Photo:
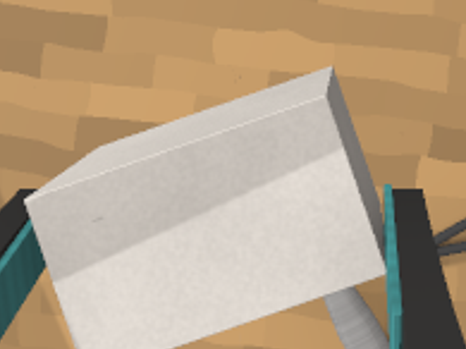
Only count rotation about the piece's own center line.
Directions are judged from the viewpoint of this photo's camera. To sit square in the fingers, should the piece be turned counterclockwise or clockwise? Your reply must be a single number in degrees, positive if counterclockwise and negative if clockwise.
-19

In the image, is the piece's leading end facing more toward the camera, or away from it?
away
